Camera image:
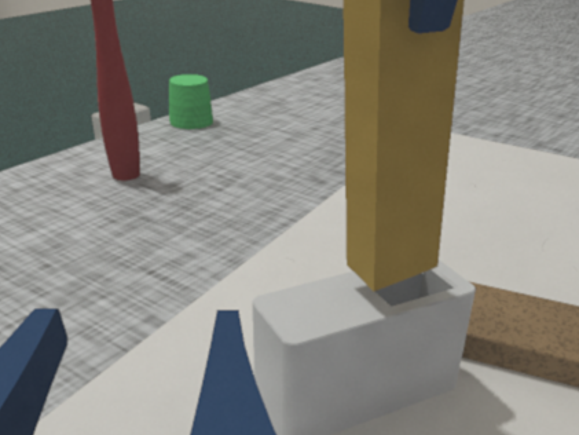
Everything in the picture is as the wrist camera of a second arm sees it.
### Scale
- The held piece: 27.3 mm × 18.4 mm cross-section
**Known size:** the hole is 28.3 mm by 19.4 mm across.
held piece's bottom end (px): (391, 265)
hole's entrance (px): (408, 282)
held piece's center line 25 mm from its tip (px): (394, 205)
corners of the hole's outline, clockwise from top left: (363, 278), (424, 261), (455, 286), (391, 304)
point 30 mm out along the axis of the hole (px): (418, 209)
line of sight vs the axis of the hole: 58°
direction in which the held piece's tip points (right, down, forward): [0.05, 0.77, 0.64]
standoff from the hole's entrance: 9 mm
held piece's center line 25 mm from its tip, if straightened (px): (399, 202)
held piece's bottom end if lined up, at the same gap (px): (411, 260)
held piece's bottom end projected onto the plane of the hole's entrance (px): (389, 287)
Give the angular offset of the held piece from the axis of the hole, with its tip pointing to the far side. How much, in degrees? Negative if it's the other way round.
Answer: 6
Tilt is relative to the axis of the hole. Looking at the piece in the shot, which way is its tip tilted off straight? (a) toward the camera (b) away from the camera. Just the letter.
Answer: b
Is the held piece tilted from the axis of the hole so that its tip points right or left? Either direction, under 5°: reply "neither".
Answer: neither
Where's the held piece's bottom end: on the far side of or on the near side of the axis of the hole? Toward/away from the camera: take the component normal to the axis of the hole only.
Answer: near side
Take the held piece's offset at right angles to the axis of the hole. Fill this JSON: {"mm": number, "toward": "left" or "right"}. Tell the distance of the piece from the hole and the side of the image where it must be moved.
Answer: {"mm": 7, "toward": "right"}
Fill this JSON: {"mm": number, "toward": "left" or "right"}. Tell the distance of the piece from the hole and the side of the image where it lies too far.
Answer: {"mm": 7, "toward": "left"}
